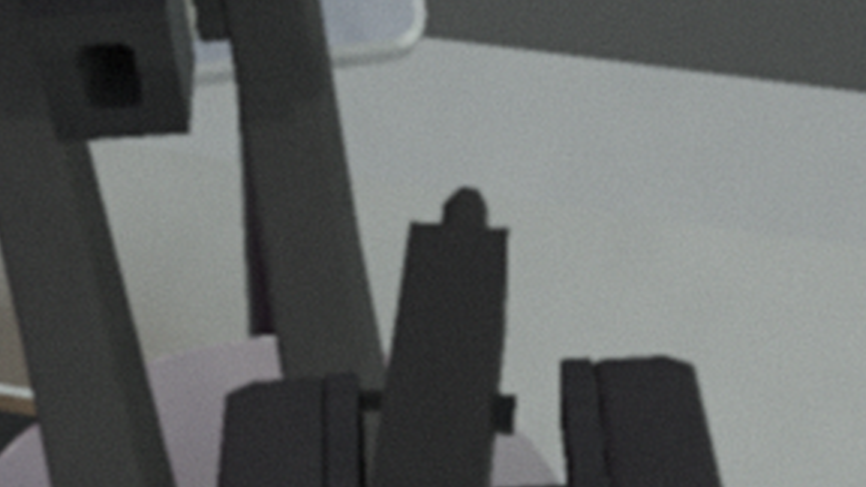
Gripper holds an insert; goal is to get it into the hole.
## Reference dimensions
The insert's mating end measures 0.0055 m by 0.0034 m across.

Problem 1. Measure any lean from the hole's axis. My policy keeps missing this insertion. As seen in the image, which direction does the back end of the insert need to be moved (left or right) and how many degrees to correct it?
Right, 8 degrees
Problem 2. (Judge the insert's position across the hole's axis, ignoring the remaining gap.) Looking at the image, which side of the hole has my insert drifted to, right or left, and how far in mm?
Right, 27 mm
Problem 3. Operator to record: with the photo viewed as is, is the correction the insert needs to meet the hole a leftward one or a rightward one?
Leftward
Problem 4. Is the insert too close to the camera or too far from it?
Too far
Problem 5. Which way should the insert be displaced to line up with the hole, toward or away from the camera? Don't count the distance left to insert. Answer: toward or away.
toward
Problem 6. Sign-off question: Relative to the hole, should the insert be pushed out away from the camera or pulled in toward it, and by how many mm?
In toward the camera, 10 mm
